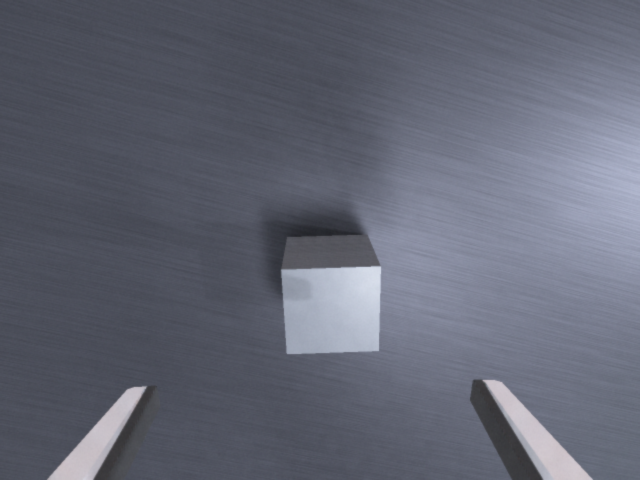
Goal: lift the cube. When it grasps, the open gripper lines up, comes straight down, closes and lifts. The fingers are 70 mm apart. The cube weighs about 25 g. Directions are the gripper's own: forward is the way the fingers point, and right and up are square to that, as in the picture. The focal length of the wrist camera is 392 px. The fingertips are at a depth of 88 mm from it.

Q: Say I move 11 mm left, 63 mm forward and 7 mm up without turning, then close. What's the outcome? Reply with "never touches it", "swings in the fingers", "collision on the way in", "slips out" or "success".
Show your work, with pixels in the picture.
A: Open fingertips: (189, 259) and (378, 257)
Their height above the table: 4 mm
Way in: clear.
The fingers overlap it by 27 mm from their tips.
Width at the pads: 30 mm
Once gripped, the pads press on it about 10° from head-on.
Weight: about 25 g
Center of mass: (329, 290), 8 mm horizontally from the middle of where it's gripped
The pads can hold that.
Answer: success

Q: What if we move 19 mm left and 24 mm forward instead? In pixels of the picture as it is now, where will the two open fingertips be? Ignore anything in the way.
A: (124, 335) and (373, 331)

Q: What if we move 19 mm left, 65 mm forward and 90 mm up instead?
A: (133, 5) and (362, 4)

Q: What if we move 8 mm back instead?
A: (144, 424) and (486, 417)

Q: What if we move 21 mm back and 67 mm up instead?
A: (8, 53) and (607, 49)
